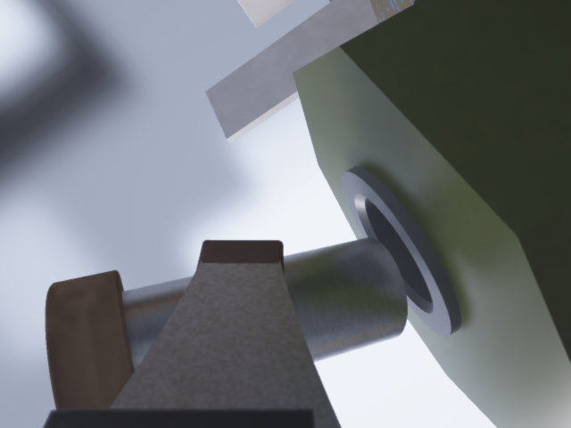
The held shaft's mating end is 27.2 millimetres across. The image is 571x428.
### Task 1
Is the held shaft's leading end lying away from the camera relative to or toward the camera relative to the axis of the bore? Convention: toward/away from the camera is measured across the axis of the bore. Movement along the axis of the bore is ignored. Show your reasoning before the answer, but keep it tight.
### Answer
Leading end at (377, 287), bore at (391, 253)
Gap along the axis ≈ 7.5 mm
Pushed straight in, it lands at (401, 273)
Its miss has a component of 1.8 px away from the camera
Scale that way ≈ 0.77 px/mm
Offset = 1.8 / 0.77 = 2.3 mm
Answer: away

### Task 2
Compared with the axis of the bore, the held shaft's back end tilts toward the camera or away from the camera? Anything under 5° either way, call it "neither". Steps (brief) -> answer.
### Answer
If it were straight, the held shaft would be seen about 82° from end-on
It's seen about 63° from end-on
Its back end leans 82 - 63 = 19° toward the camera, so its leading end points away from the camera
Answer: toward

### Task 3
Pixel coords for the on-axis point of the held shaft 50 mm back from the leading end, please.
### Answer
(190, 336)

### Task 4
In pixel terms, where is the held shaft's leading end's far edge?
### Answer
(357, 293)

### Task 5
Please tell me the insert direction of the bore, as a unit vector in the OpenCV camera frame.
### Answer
[0.86, -0.50, 0.05]

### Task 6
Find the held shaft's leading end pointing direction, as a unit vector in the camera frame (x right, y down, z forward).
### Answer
[0.93, -0.18, 0.32]

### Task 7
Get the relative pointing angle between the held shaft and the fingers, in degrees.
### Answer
70°

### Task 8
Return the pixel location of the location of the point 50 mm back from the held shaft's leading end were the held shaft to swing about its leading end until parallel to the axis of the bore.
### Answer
(213, 384)
